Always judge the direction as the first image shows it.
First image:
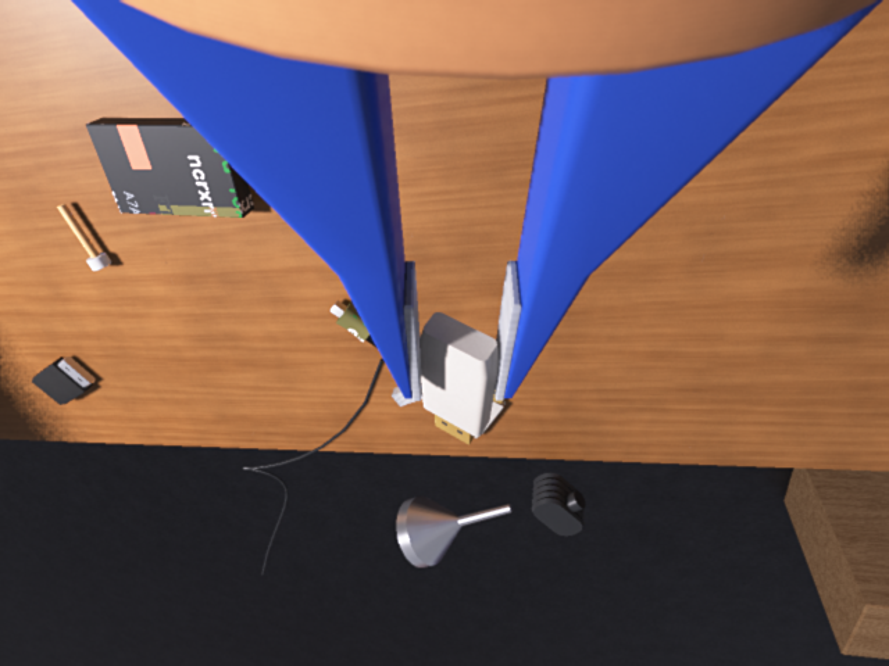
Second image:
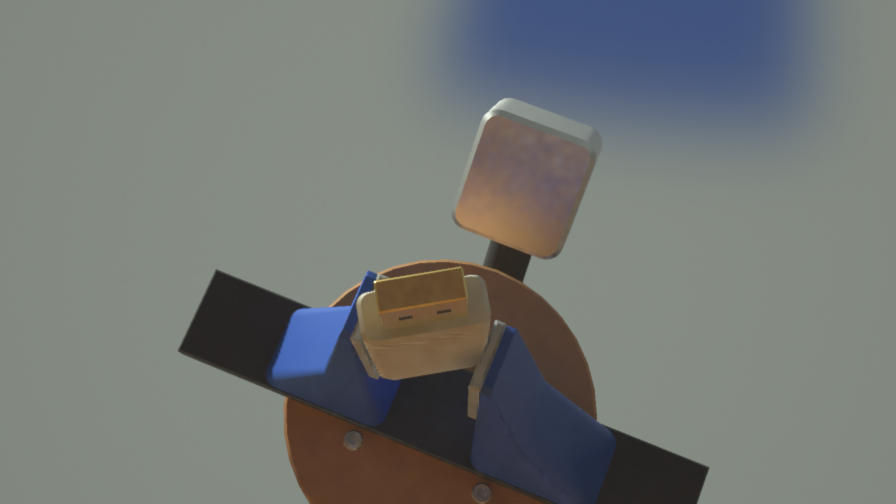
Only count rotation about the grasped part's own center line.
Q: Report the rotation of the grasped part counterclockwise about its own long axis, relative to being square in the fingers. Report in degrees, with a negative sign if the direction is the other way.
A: -32
